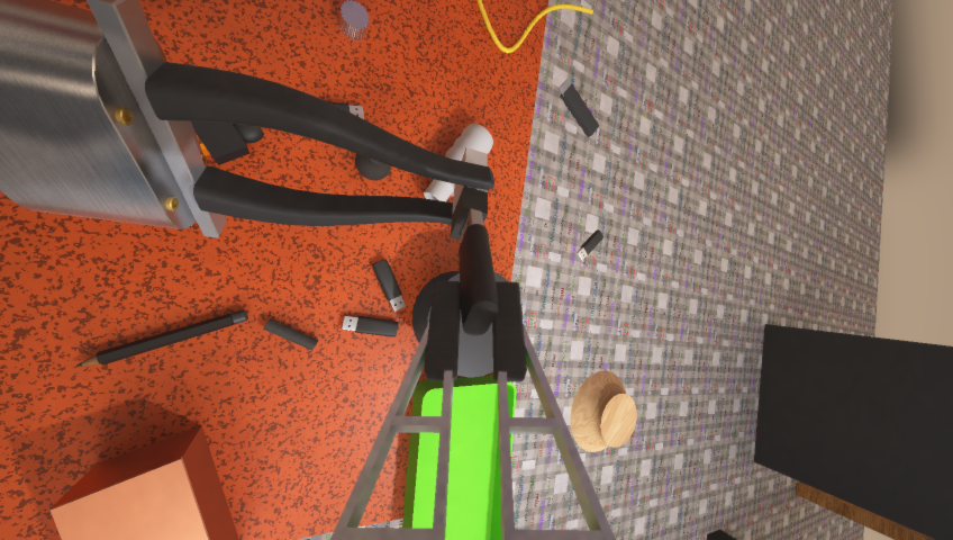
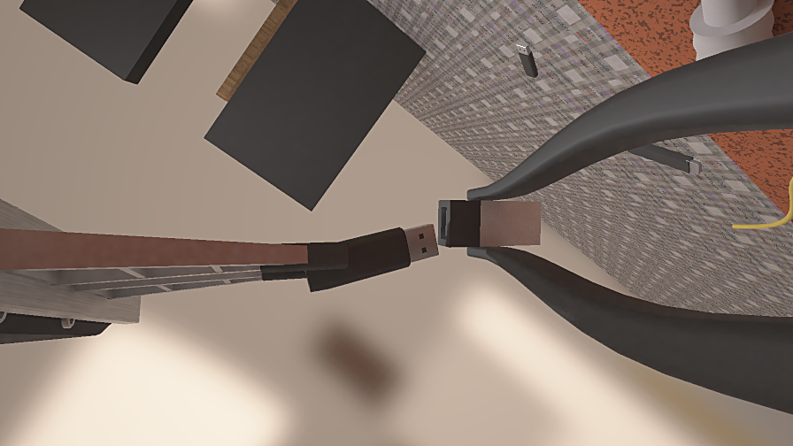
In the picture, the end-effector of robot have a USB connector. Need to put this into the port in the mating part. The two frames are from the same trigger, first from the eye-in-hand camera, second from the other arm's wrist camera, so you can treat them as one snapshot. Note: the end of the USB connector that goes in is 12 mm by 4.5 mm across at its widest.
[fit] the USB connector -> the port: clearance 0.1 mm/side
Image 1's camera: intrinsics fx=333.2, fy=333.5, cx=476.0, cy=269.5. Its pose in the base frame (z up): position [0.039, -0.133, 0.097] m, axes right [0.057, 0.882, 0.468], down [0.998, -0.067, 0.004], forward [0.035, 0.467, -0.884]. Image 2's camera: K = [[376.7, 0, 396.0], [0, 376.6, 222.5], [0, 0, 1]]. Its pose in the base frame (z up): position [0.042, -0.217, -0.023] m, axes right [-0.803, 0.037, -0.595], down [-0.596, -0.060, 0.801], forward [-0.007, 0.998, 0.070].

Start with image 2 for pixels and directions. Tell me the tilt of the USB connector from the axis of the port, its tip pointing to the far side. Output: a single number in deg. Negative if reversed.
-1

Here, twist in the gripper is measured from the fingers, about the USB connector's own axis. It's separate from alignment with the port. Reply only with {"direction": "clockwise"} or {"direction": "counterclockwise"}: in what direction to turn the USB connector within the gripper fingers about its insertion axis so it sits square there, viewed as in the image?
{"direction": "counterclockwise"}

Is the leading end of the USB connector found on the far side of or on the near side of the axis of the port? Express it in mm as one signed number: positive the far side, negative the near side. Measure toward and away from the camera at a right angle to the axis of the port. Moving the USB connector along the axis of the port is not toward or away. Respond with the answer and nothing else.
-0.3

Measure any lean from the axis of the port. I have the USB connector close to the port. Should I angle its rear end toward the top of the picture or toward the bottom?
Top

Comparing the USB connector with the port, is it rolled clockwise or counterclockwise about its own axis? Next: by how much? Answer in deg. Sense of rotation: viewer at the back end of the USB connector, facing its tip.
0°
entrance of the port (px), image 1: x=468, y=226
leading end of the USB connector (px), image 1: x=471, y=223
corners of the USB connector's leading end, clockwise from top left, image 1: x=470, y=208, x=481, y=211, x=471, y=236, x=460, y=234
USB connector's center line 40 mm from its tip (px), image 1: x=478, y=296
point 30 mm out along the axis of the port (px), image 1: x=465, y=287
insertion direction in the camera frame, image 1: [0.01, -0.78, 0.62]
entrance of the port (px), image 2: x=443, y=223
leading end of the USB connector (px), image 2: x=434, y=239
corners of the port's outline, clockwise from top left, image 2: x=441, y=207, x=446, y=207, x=446, y=239, x=440, y=238
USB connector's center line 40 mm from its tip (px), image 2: x=330, y=265
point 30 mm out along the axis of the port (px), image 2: x=367, y=223
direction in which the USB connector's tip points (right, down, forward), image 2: [0.93, -0.22, 0.30]
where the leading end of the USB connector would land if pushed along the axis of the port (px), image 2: x=444, y=238
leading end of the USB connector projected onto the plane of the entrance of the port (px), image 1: x=471, y=215

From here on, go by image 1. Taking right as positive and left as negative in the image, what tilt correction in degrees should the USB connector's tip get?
4°
